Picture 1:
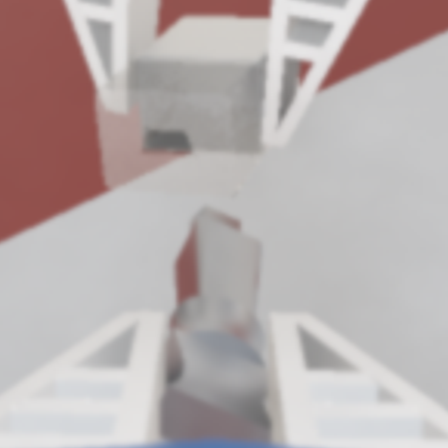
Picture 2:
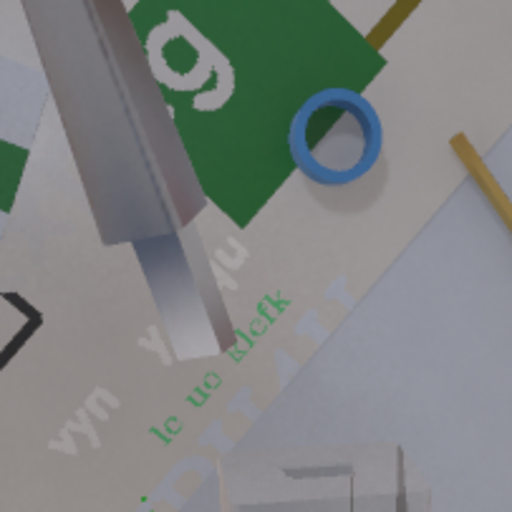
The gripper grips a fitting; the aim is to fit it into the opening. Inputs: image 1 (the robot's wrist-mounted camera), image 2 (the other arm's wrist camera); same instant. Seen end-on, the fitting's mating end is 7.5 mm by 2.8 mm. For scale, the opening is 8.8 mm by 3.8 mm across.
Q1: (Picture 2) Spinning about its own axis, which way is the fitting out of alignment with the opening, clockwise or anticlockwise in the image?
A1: It's out clockwise.

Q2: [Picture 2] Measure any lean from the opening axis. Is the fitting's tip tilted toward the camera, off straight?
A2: No.

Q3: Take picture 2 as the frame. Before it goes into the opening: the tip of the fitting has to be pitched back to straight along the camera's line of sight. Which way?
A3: Toward the lens

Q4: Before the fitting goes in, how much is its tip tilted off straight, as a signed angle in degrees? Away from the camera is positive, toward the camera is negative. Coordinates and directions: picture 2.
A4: +9°

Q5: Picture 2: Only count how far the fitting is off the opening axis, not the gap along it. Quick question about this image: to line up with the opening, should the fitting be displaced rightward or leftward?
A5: It should be displaced rightward.

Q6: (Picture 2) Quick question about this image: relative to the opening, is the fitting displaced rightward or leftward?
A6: It's displaced leftward.

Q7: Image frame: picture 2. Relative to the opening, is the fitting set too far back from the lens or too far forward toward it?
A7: Too far back from the lens, 4.9 mm.

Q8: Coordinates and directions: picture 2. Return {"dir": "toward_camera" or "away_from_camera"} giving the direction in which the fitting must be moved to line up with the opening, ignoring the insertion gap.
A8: {"dir": "toward_camera"}

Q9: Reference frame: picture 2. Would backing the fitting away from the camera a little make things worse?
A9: Yes

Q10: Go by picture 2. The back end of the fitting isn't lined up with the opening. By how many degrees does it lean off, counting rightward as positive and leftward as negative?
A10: -16°

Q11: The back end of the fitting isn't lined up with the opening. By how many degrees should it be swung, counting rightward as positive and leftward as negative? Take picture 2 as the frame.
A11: +16°
